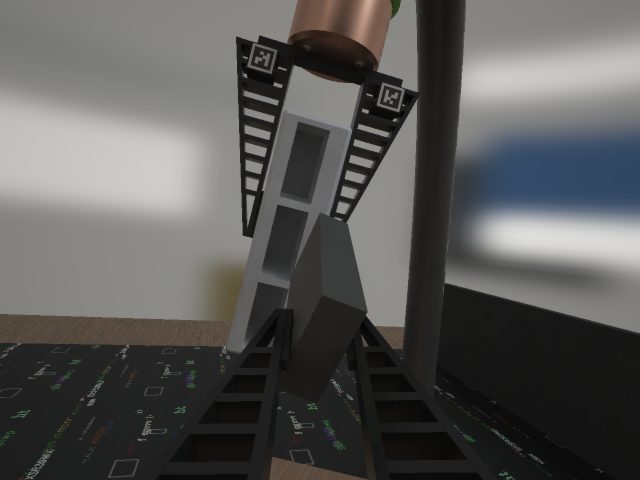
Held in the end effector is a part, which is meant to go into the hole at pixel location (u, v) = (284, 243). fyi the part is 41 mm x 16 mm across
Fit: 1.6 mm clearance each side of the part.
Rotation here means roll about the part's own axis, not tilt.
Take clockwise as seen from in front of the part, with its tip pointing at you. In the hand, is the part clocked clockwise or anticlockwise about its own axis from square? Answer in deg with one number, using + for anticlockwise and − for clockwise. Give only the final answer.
24
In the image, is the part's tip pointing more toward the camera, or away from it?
away
